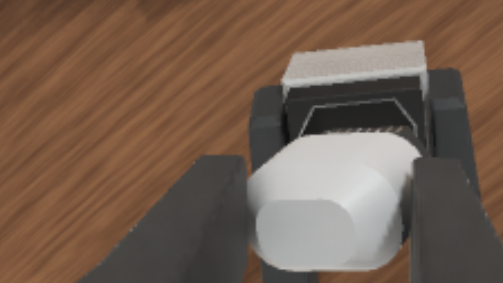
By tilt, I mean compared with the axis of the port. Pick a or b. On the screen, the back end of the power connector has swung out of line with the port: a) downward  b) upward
a
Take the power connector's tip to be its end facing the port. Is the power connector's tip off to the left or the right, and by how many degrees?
The right, 17°
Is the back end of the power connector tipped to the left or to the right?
left
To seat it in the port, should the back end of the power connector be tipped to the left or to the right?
right
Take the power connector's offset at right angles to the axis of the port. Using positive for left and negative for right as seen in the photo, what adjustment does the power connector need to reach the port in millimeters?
+3.2 mm
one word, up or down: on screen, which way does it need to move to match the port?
down
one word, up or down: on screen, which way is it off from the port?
up
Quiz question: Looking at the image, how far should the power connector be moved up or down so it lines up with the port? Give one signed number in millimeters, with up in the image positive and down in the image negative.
-2.9 mm
